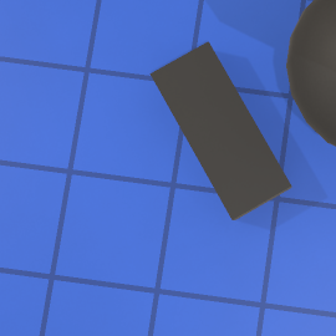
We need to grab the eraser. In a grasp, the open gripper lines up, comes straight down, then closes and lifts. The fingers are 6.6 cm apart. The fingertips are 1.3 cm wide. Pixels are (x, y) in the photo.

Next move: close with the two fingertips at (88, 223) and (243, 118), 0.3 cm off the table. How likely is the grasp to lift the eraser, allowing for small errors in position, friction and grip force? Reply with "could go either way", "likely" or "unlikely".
unlikely
